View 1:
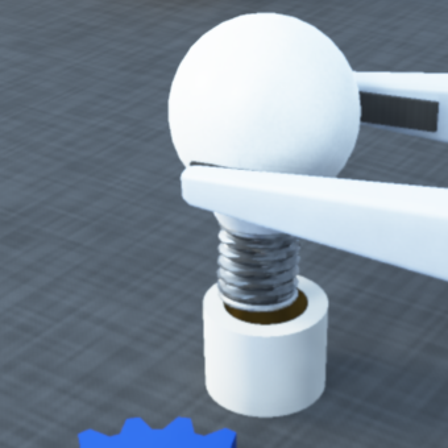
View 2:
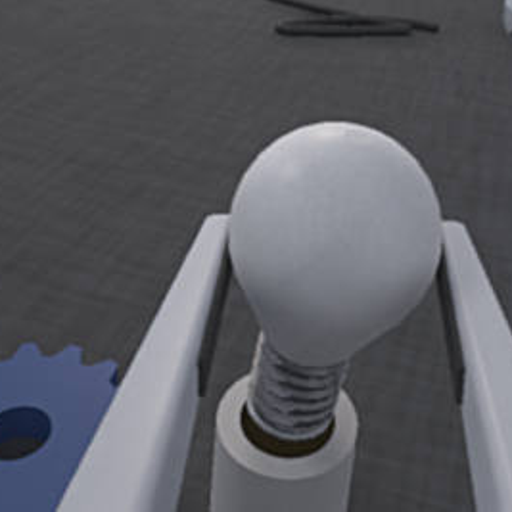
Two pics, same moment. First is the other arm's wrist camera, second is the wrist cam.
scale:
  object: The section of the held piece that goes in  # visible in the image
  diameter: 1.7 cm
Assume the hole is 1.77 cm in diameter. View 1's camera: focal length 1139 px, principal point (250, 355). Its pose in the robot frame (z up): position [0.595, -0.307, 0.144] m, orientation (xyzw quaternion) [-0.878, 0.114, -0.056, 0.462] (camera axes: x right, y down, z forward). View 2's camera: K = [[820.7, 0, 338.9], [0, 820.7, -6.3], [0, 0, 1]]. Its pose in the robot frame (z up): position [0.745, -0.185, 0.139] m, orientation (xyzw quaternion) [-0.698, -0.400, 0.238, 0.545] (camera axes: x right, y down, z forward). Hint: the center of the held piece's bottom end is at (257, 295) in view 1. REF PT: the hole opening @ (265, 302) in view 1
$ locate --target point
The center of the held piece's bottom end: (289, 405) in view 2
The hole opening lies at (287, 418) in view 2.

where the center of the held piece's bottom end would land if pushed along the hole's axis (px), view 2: (288, 410)
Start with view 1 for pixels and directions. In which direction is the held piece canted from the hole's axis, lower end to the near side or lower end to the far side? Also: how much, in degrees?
6.6 degrees to the near side
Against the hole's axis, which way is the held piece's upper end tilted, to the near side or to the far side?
far side
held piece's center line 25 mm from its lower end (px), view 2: (318, 294)
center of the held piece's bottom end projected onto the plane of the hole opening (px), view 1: (257, 300)
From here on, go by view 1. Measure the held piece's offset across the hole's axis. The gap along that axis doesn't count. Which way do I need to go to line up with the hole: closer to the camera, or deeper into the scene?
Closer to the camera.
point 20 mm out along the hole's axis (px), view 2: (297, 328)
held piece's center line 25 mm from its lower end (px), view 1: (261, 180)
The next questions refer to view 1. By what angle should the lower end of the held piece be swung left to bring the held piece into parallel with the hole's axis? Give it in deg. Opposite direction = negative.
-2.3
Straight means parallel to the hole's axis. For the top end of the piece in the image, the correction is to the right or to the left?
left
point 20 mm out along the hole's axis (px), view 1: (265, 215)
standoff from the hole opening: 1 mm
